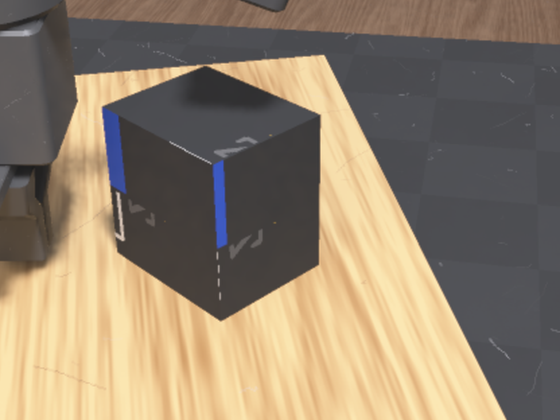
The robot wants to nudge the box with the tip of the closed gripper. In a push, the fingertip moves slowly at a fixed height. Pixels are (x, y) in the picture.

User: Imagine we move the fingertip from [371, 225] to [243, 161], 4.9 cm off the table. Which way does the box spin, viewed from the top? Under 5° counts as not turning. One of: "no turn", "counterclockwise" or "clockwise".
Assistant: no turn
